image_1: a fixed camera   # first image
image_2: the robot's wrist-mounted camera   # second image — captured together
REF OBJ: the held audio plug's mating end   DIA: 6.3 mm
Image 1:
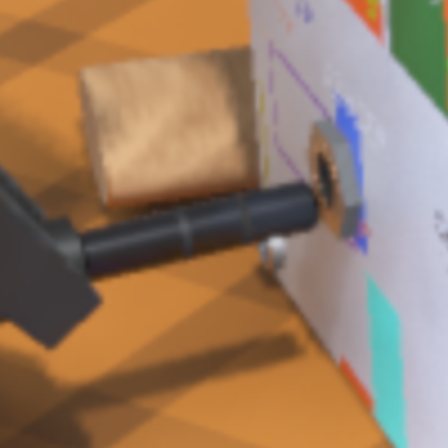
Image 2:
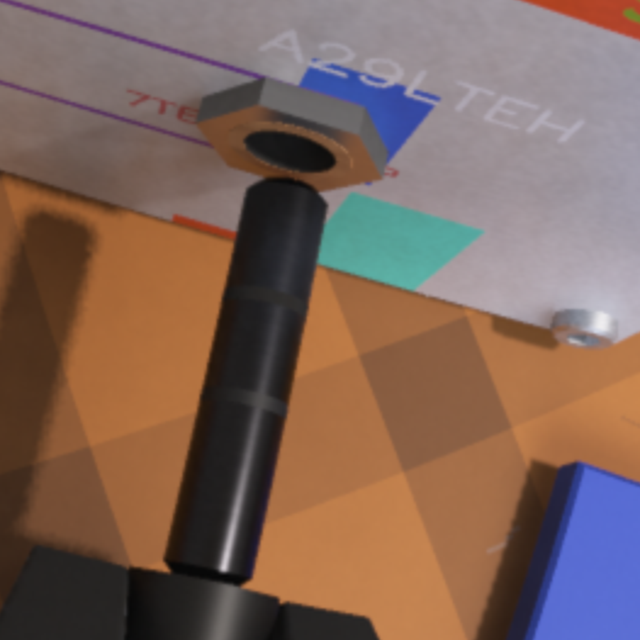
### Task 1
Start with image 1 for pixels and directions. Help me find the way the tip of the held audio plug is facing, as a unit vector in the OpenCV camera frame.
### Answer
[0.90, -0.19, 0.39]
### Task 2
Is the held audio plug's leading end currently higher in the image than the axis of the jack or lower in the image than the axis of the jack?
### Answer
Lower
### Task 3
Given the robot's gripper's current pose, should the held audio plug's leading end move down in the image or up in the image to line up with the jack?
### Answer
Up
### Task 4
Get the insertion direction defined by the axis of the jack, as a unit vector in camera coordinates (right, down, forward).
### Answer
[0.92, -0.18, 0.36]
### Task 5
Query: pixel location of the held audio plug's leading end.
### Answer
(314, 203)
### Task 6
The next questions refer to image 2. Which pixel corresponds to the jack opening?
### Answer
(289, 151)
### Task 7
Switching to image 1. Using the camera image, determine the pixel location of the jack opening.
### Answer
(325, 180)
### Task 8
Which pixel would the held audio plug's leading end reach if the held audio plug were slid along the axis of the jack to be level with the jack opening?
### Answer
(329, 200)
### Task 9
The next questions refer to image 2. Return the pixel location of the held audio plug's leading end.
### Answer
(288, 188)
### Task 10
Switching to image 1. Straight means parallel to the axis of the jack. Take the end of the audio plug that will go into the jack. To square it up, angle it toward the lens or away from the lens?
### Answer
Toward the lens
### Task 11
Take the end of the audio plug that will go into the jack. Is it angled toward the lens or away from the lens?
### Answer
Away from the lens
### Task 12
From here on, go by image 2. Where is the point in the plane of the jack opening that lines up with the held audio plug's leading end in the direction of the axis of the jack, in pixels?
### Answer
(294, 165)
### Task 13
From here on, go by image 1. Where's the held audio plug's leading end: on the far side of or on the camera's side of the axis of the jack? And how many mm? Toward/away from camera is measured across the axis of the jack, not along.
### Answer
0 mm
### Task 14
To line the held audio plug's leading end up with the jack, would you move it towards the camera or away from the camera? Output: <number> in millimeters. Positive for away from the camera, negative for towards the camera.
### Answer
0
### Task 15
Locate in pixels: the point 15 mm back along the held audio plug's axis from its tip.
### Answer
(195, 231)
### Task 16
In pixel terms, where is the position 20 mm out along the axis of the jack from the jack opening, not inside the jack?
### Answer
(165, 214)
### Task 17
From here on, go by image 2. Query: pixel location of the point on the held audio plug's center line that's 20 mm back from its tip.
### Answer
(234, 446)
